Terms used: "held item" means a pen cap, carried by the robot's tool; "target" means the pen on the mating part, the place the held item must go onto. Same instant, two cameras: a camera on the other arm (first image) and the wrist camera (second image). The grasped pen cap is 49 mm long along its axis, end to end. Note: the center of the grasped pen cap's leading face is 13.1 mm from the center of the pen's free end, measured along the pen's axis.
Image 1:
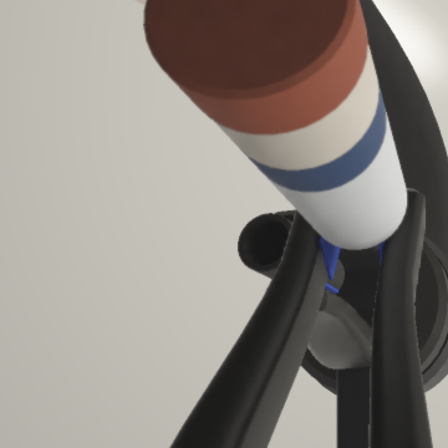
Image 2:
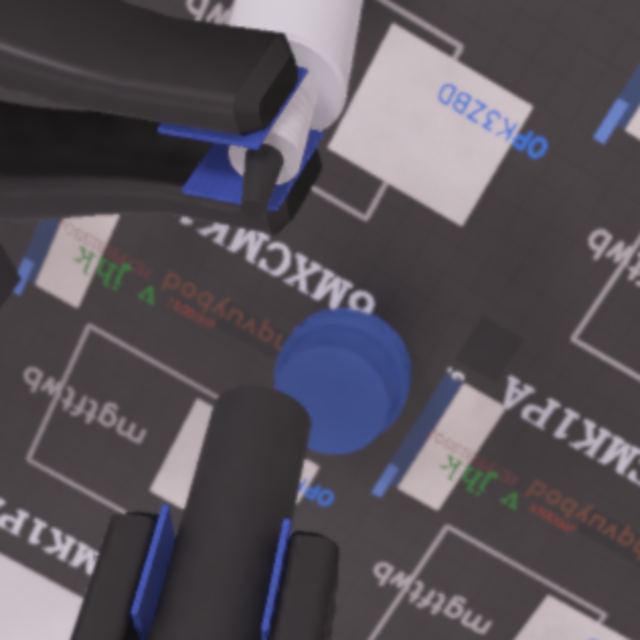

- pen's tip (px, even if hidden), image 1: (373, 227)
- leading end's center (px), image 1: (266, 241)
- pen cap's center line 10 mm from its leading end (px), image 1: (279, 250)
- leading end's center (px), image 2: (262, 416)
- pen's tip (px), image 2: (252, 209)
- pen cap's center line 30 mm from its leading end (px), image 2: (215, 613)
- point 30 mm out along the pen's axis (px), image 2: (207, 407)
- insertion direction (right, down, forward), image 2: [0.08, -0.80, 0.59]
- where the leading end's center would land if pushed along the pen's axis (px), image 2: (276, 341)
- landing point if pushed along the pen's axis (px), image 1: (249, 229)

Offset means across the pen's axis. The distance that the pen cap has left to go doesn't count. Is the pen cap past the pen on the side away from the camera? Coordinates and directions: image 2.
Yes

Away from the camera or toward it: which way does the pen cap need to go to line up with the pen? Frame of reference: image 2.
toward

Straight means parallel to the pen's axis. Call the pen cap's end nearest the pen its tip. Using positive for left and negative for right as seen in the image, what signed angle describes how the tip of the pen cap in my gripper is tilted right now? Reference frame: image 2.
-2°

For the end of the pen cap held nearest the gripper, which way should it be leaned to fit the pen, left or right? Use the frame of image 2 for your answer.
right

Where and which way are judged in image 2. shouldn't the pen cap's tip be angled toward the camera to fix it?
yes

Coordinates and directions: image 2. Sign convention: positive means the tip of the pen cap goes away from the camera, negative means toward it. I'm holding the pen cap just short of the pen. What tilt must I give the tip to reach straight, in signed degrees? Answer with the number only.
-4
